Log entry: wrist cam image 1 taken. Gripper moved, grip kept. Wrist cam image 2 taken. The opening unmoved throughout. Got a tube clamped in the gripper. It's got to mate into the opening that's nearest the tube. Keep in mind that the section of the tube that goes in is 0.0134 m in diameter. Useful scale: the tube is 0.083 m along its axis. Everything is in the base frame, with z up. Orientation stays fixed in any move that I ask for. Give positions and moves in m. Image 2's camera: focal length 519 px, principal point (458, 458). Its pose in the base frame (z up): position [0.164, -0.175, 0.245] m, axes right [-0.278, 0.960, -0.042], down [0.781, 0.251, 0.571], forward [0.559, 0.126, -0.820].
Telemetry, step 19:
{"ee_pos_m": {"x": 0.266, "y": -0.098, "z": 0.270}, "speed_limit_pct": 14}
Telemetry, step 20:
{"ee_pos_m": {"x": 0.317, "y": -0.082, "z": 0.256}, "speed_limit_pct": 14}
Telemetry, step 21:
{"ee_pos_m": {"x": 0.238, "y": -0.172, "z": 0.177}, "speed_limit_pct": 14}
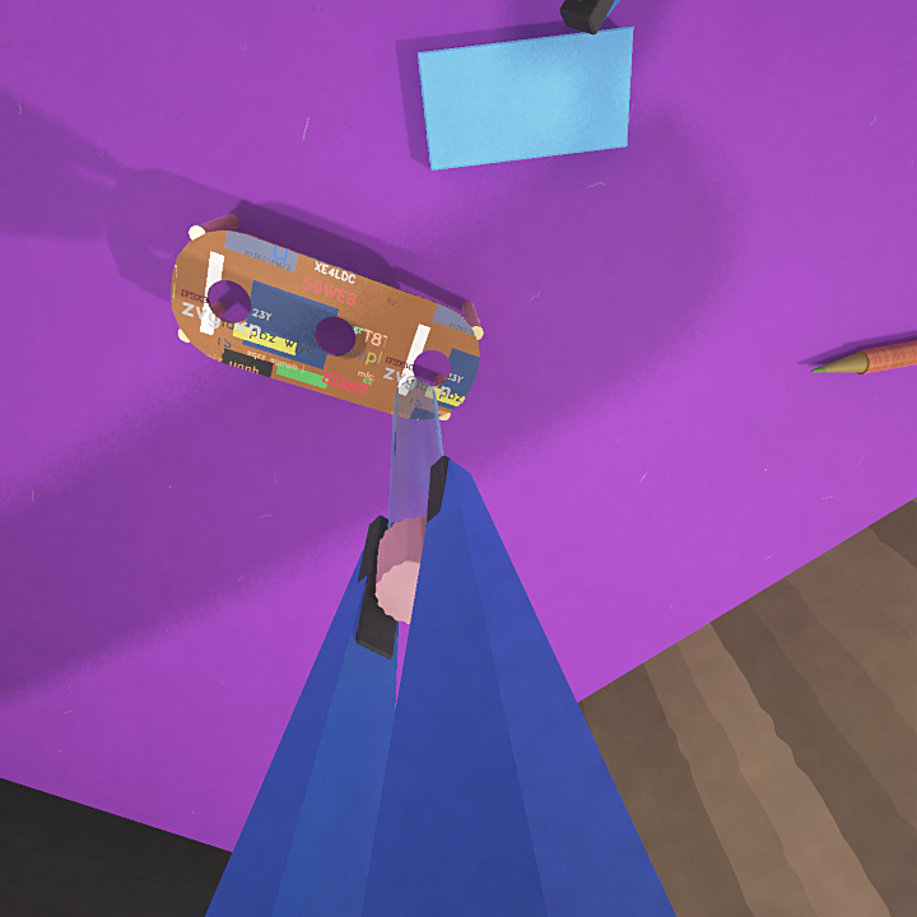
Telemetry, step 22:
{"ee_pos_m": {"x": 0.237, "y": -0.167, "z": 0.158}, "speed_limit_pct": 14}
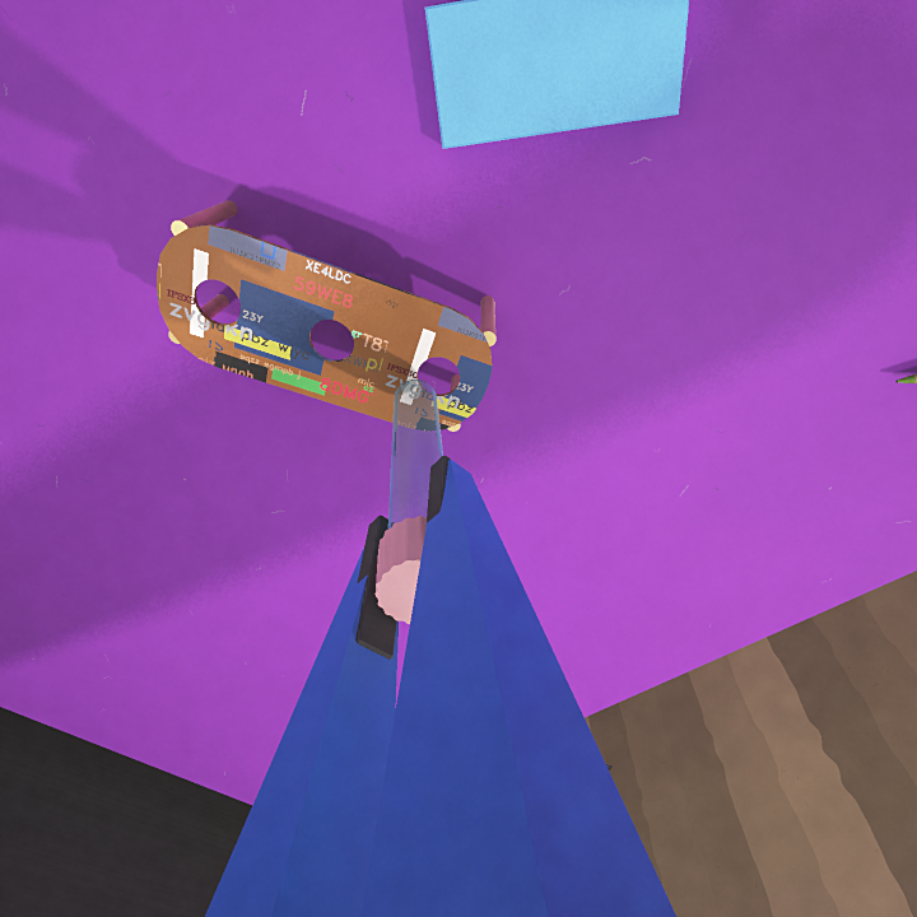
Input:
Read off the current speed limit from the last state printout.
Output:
14%
